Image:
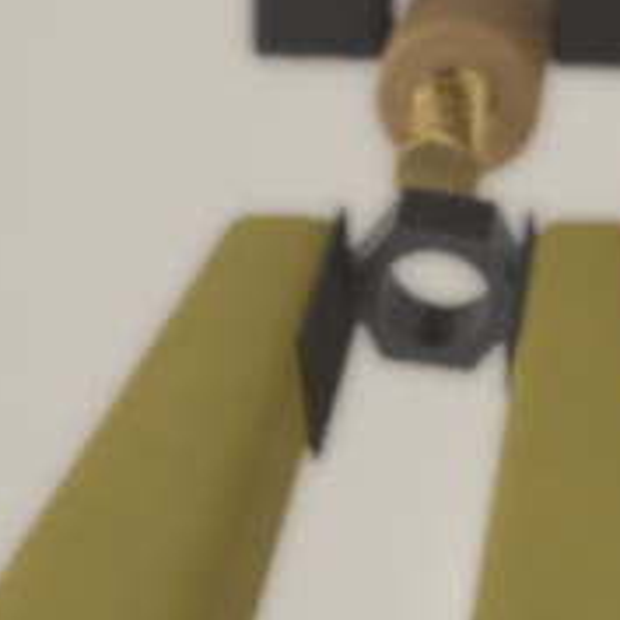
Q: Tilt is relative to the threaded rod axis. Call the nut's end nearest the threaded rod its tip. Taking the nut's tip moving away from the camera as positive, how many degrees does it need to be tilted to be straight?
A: 9°
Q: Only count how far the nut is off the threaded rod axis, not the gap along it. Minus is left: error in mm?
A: 2 mm
